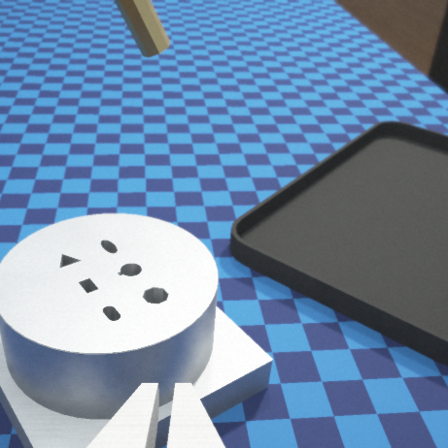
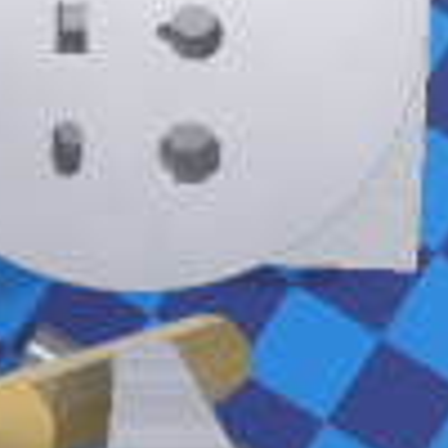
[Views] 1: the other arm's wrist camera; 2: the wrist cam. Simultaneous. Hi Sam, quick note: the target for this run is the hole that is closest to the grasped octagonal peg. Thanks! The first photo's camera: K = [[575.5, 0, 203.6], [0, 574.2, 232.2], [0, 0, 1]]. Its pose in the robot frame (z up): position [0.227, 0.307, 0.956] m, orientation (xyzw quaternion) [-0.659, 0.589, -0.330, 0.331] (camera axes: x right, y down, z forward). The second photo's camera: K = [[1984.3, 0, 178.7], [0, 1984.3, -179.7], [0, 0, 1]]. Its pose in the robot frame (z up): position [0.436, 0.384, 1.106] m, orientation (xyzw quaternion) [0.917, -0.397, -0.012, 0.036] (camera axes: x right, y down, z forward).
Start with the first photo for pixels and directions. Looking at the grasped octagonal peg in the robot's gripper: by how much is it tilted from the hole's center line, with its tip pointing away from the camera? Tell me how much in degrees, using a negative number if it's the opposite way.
5.6
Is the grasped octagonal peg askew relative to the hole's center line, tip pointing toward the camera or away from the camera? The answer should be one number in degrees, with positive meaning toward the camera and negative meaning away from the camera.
-5.6
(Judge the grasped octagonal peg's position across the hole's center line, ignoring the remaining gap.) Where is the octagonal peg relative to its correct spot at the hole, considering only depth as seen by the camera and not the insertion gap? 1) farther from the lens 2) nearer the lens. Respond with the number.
1
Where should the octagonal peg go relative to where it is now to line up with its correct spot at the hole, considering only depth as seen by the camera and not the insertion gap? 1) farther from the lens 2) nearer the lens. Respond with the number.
2
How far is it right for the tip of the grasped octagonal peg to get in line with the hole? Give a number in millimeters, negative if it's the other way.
0
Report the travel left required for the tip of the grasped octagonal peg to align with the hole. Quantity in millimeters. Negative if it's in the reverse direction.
0
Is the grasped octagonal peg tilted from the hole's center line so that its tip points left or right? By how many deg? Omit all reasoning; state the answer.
right, 25.8 degrees
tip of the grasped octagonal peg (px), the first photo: (156, 49)
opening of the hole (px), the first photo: (155, 295)
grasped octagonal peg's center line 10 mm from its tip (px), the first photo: (140, 16)
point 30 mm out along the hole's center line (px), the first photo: (155, 227)
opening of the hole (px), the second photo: (189, 154)
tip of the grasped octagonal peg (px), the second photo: (212, 356)
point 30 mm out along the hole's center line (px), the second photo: (192, 209)
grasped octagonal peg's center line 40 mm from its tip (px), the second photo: (27, 424)
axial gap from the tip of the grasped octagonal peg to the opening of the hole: 90 mm
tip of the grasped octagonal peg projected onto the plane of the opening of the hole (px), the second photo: (197, 146)
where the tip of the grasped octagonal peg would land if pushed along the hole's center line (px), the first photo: (156, 292)
